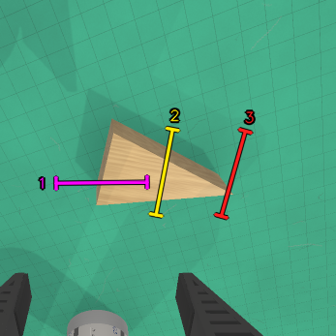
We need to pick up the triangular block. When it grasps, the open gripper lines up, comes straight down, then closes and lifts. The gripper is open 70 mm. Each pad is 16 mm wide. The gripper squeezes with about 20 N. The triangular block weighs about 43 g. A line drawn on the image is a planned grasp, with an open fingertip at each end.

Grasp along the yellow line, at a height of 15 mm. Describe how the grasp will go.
It's held firmly, and lifts cleanly.
